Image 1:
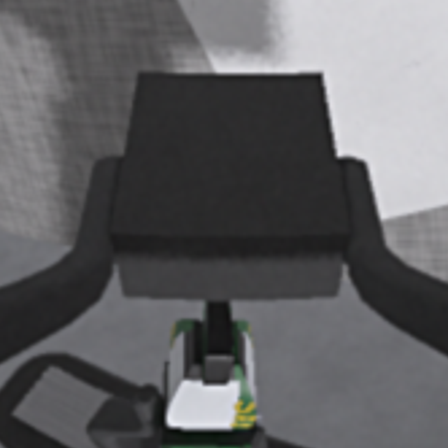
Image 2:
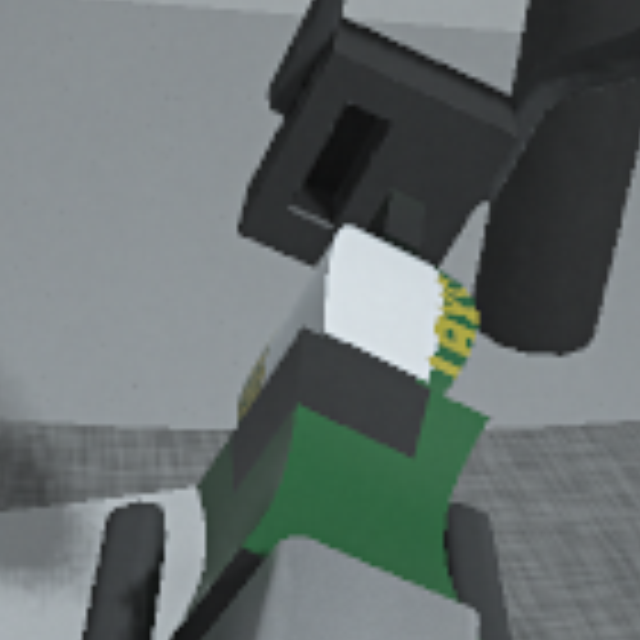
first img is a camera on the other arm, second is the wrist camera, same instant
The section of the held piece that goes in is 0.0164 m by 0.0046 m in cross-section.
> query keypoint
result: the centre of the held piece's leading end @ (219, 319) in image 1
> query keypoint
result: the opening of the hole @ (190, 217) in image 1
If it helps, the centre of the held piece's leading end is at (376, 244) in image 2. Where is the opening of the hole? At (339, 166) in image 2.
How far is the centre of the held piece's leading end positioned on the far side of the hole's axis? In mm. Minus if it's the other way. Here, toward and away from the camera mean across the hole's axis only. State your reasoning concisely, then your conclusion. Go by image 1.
Image 1: leading end at (219, 319), hole at (190, 217)
Image 2: leading end at (376, 244), hole at (339, 166)
Let g be the gap along the axis, d the offset away from image 1's camera, and s the offset to the right in image 1
s ≈ 3.9 mm
In image 1 it looks 19.7 mm out along the axis: 0.62 g - 0.78 d + 0.02 s = 19.7
In image 2 it looks 9.3 mm out along the axis: 0.44 g + 0.81 d + 0.38 s = 9.3
Solving: g = 26.0 mm, d = -4.5 mm
So: -4.5

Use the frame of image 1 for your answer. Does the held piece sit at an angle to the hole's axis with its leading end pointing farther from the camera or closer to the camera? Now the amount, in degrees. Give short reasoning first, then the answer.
Leading end at (219, 319)
50 mm back along its center line: (204, 415)
If it were straight, that would be at (221, 417)
The difference has a component of 2.4 px farther from the camera
At about 3.64 px/mm, that's 2.4 / 3.64 = 0.7 mm
Its tail end leans asin(0.7 / 50) = 1° that way, so its leading end points closer to the camera
So: 1° closer

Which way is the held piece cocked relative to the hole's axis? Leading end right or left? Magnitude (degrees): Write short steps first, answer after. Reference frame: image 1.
Leading end at (219, 319)
50 mm back along its center line: (204, 415)
If it were straight, that would be at (221, 417)
The difference has a component of 16.7 px left
At about 4.45 px/mm, that's 16.7 / 4.45 = 3.8 mm
Its tail end leans asin(3.8 / 50) = 4° that way, so its leading end points right
So: 4° right

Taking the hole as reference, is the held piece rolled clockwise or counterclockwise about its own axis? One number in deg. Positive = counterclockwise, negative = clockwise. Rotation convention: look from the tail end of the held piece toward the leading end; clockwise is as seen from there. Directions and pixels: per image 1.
-1

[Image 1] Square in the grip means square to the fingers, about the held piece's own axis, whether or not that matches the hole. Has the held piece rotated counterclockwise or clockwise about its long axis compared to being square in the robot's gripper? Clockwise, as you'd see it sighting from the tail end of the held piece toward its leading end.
Clockwise

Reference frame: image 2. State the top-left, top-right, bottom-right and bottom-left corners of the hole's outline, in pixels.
(346, 105), (388, 124), (331, 225), (291, 207)

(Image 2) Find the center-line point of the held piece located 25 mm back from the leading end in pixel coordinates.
(356, 355)

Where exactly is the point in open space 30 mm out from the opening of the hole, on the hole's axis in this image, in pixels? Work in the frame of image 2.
(329, 274)

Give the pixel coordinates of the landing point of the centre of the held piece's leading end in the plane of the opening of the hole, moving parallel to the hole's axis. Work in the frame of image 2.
(378, 155)

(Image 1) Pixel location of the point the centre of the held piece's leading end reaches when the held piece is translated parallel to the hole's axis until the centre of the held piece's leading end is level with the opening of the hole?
(217, 238)
